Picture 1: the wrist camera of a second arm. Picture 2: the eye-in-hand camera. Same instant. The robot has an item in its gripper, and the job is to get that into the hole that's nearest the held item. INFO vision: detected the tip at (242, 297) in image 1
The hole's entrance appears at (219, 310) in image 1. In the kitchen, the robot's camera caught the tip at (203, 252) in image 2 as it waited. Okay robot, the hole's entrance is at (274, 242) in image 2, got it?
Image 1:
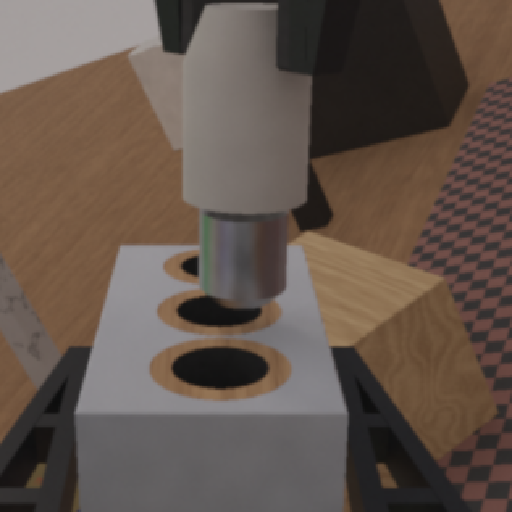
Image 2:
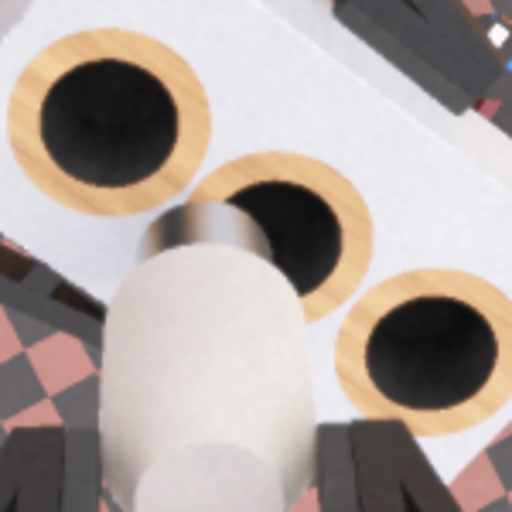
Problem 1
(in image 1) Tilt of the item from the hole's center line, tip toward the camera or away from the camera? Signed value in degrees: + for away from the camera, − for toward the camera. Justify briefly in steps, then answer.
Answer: If it were straight, the item would be seen about 68° from end-on
It's seen about 69° from end-on
Its tail end leans 69 - 68 = 1° away from the camera, so its tip points toward the camera
So: -1
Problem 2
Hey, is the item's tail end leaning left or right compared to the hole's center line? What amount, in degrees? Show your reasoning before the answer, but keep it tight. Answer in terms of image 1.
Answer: Tip at (242, 297)
30 mm back along its center line: (247, 73)
If it were straight, that would be at (244, 73)
The difference has a component of 2.3 px right
At about 8.04 px/mm, that's 2.3 / 8.04 = 0.3 mm
Its tail end leans asin(0.3 / 30) = 1° that way, so its tip points left
So: right, 1°
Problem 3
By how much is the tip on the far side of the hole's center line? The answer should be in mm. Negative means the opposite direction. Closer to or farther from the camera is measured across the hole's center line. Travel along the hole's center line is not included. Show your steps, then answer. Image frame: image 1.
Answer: Image 1: tip at (242, 297), hole at (219, 310)
Image 2: tip at (203, 252), hole at (274, 242)
Let g be the gap along the axis, d the offset away from image 1's camera, and s the offset to the right in image 1
s ≈ 3.2 mm
In image 1 it looks 1.7 mm out along the axis: 0.92 g + 0.38 d = 1.7
In image 2 it looks -6.2 mm across the axis (right is positive): 0.72 d - 0.7 s = -6.2
Solving: g = 4.1 mm, d = -5.5 mm
So: -5.5
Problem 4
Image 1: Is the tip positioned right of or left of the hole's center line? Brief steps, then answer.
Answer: Tip at (242, 297), hole at (219, 310)
Gap along the axis ≈ 4.2 mm
Pushed straight in, it lands at (242, 326)
Its miss has a component of 22.9 px right
Scale that way ≈ 7.24 px/mm
Offset = 22.9 / 7.24 = 3.2 mm
So: right
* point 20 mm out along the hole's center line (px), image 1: (219, 172)
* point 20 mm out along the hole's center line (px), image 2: (282, 352)
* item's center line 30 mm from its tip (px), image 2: (207, 441)
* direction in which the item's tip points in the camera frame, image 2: [-0.01, -0.46, 0.89]
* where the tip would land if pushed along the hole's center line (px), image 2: (203, 231)
